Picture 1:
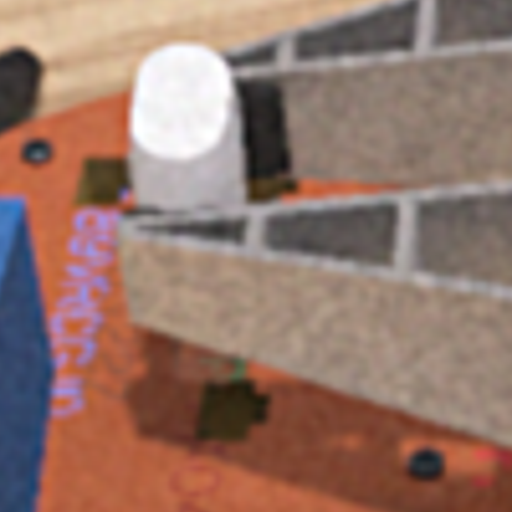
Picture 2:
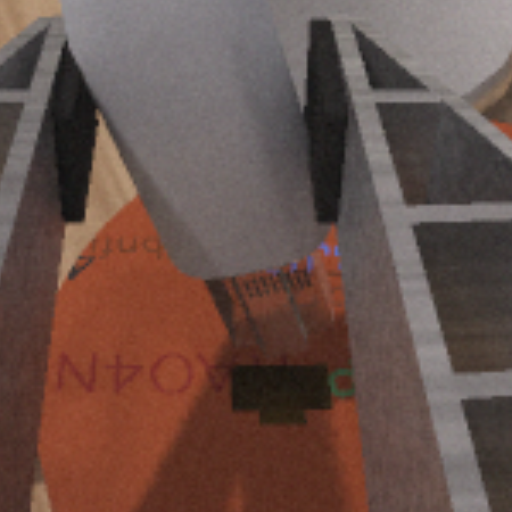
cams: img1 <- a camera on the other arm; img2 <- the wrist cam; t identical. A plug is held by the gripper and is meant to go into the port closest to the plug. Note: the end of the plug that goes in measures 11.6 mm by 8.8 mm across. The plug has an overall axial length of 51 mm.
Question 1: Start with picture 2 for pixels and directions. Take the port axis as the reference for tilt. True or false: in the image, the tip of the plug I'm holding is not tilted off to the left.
True

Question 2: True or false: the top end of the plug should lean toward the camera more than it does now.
False

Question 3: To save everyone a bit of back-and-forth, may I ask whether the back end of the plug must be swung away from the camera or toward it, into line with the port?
Away

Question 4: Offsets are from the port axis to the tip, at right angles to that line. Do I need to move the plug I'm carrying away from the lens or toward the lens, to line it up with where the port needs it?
I need to move it toward the lens.
